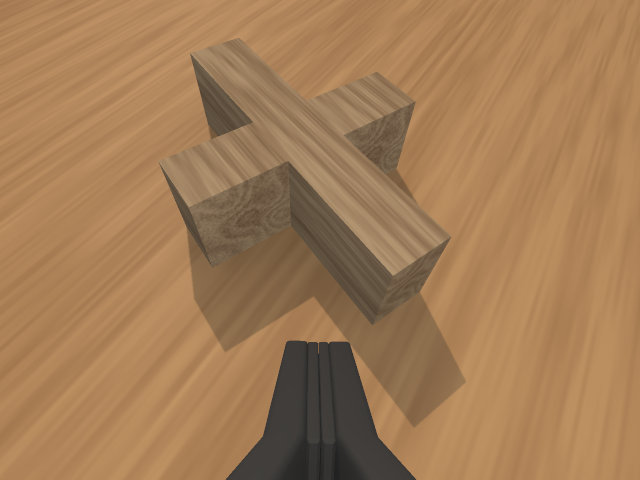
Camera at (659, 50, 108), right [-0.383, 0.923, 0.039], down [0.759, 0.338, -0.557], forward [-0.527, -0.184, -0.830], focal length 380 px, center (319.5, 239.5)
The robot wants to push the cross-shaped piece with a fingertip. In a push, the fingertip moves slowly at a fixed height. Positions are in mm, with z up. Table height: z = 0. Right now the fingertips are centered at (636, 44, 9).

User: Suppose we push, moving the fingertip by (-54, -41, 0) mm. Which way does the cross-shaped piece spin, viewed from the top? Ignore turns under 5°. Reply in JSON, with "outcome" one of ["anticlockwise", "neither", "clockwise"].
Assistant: {"outcome": "clockwise"}

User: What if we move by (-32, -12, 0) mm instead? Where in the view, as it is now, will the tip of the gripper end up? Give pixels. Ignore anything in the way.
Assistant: (320, 265)
